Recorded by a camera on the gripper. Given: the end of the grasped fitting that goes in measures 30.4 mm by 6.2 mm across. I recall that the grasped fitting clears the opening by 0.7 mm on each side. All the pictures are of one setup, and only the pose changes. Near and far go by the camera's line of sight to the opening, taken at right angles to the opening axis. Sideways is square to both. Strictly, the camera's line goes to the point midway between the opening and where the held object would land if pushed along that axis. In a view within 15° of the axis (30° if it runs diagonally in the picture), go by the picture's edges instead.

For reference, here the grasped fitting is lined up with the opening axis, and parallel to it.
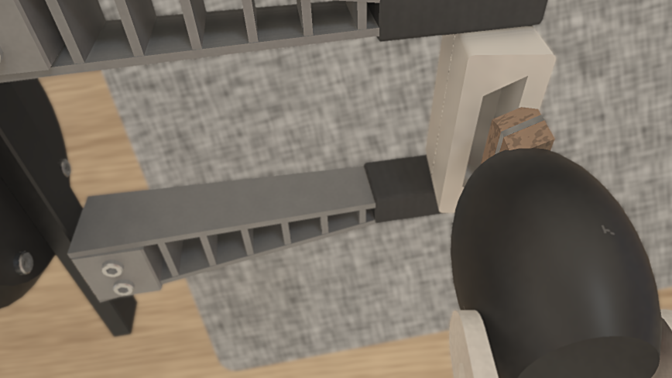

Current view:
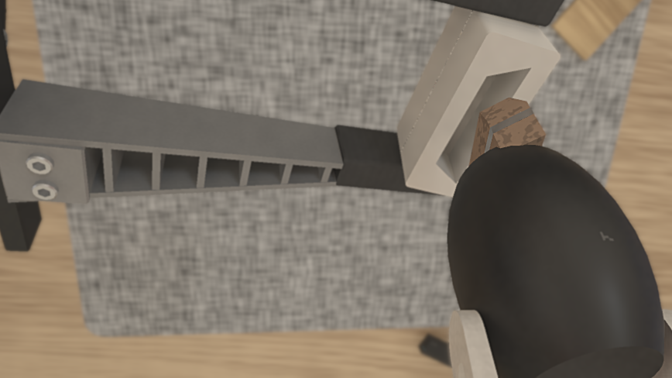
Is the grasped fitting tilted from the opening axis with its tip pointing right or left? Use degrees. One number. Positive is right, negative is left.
-1.9
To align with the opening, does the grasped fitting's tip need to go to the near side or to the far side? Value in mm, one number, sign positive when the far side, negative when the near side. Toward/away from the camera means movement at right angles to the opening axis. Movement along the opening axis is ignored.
2.1
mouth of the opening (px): [474, 127]
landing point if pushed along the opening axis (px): [473, 119]

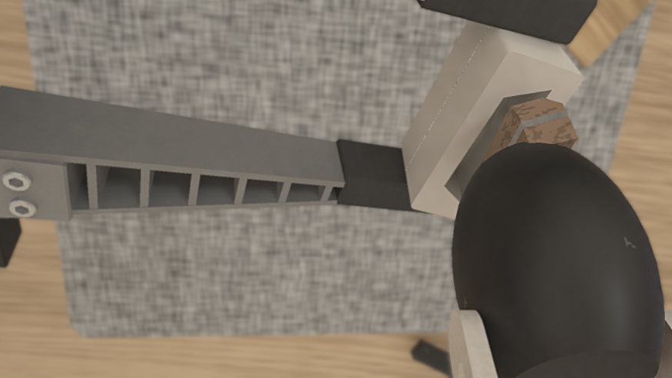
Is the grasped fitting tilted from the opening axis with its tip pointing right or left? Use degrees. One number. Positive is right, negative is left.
4.1
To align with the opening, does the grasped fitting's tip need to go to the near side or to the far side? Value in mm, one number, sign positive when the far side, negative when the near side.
1.1
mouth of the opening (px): [487, 150]
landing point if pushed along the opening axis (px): [502, 140]

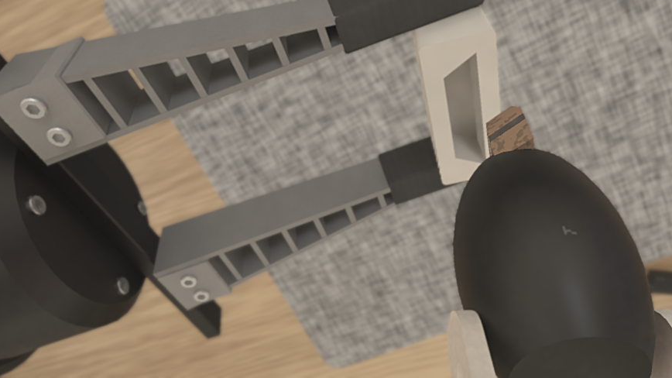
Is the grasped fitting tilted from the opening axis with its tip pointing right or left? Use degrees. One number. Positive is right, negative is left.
2.7
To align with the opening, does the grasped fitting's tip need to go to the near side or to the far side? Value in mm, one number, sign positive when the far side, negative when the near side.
1.2
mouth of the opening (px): [465, 117]
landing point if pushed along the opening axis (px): [482, 106]

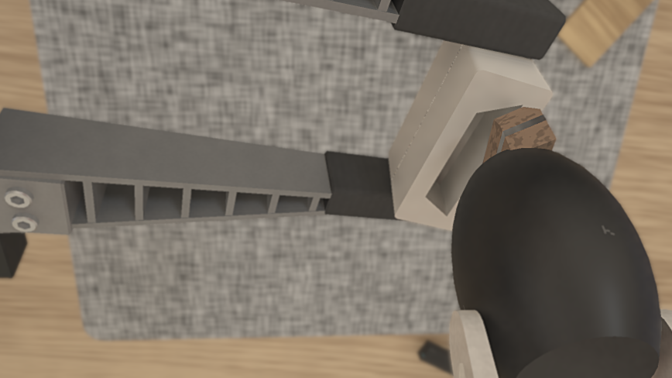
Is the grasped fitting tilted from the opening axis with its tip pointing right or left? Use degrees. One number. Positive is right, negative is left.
0.0
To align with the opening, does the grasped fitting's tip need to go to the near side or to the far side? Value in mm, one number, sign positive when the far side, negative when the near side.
0.6
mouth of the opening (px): [465, 162]
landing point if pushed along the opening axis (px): [494, 150]
